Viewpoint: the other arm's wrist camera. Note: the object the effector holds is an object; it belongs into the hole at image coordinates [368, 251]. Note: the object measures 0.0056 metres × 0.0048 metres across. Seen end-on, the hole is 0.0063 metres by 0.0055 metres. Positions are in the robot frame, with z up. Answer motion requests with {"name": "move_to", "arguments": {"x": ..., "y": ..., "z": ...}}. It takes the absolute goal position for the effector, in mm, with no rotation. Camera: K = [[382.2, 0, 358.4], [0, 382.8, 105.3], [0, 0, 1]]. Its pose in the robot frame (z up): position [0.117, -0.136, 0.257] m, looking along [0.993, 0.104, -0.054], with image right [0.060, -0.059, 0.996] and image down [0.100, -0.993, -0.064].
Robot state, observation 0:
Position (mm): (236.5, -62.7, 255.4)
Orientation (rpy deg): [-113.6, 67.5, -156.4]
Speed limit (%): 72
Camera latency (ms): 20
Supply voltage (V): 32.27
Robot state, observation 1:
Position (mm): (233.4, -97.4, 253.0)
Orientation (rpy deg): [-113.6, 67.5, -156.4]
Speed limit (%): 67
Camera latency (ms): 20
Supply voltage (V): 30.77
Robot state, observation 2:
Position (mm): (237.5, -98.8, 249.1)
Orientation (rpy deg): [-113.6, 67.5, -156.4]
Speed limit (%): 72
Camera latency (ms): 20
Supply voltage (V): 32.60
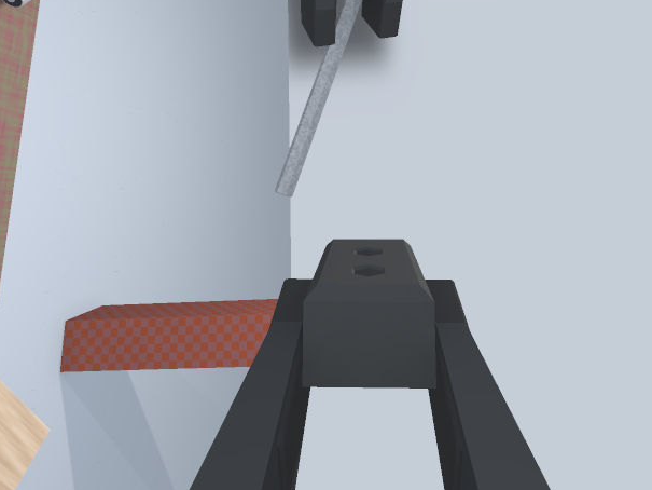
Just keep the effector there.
{"name": "move_to", "arguments": {"x": 237.5, "y": -98.8, "z": 249.1}}

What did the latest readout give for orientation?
[-113.6, 67.5, -156.4]
